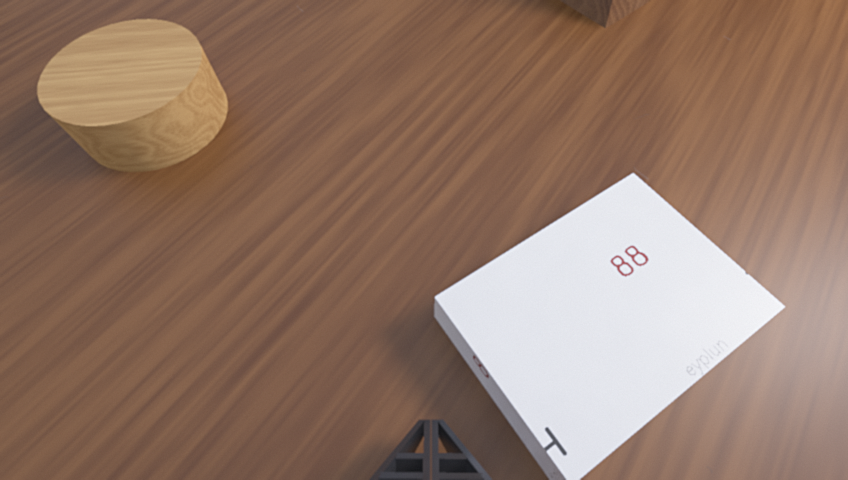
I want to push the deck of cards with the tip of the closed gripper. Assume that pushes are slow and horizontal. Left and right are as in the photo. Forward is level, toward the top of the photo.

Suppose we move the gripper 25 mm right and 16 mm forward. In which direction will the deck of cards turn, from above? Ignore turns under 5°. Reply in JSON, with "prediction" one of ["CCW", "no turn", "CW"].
{"prediction": "no turn"}

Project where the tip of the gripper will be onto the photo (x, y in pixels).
(516, 366)

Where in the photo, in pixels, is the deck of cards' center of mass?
(598, 311)

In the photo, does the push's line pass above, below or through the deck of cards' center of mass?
Through it
